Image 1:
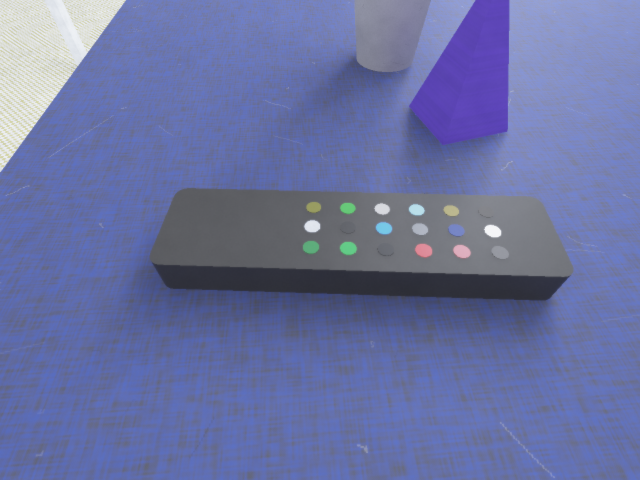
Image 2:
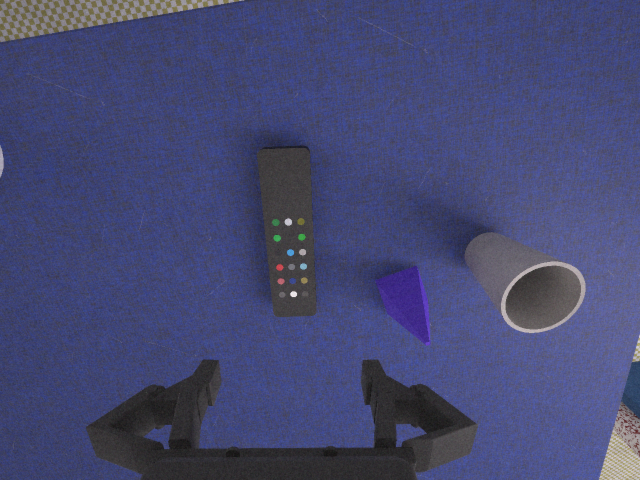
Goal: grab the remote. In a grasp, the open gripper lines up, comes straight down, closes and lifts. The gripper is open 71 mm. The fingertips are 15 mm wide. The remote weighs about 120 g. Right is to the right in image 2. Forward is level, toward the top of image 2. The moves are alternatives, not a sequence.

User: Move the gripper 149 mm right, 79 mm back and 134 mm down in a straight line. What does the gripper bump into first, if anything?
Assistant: The pyramid

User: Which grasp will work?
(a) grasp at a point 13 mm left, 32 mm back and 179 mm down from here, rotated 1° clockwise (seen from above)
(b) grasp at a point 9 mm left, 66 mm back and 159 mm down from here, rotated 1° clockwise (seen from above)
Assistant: (a)

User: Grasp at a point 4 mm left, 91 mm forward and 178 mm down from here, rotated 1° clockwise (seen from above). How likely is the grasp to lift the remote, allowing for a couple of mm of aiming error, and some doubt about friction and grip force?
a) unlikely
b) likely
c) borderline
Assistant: c

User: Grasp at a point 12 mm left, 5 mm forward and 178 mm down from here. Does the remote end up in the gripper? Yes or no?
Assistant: Yes

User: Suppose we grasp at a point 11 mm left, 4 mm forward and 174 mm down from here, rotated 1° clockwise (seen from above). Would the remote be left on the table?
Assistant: No

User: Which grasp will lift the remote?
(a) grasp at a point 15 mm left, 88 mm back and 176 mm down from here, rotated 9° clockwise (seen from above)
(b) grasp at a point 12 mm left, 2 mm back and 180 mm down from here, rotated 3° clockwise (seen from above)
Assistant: (b)

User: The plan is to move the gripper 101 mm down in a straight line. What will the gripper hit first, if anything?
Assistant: Nothing

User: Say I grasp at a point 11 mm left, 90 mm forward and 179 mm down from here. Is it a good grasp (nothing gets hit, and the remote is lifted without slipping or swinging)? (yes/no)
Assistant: yes

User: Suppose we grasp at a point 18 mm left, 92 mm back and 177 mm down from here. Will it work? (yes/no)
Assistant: no

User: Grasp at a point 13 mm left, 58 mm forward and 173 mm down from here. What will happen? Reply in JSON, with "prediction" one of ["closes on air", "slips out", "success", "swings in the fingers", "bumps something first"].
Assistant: {"prediction": "success"}

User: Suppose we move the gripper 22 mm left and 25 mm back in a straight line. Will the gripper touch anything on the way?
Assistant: No
